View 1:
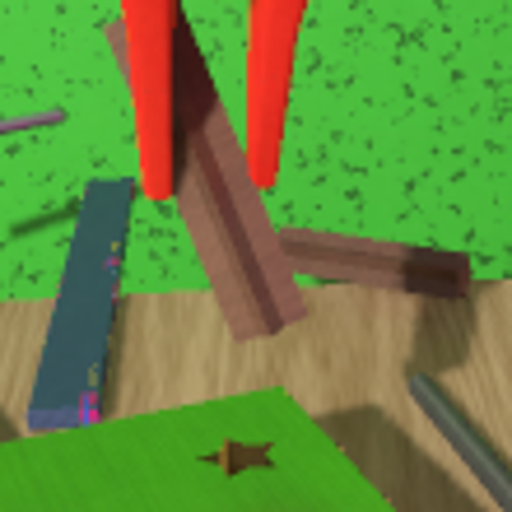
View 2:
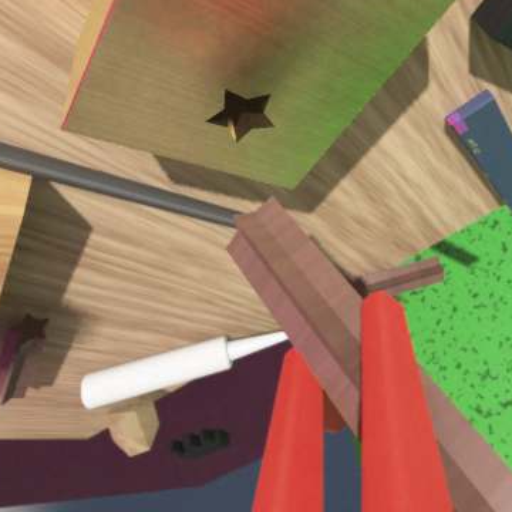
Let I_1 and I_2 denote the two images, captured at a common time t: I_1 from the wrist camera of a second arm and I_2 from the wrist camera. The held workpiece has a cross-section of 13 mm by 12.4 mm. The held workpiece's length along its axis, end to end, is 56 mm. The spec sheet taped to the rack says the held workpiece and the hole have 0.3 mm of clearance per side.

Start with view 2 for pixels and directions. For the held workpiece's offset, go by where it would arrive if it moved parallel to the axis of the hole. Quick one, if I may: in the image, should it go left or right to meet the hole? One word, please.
right
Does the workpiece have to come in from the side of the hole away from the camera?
Yes
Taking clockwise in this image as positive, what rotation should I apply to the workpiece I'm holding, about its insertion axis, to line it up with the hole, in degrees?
+15°
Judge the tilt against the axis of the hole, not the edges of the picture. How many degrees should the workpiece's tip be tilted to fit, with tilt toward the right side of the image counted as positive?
22°
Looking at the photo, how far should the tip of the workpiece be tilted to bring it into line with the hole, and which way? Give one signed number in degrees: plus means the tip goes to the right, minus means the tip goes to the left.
22°
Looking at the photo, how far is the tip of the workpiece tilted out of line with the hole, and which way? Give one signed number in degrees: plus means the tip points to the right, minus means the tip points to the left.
-22°
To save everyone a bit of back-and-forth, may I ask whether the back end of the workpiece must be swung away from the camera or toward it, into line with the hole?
Away
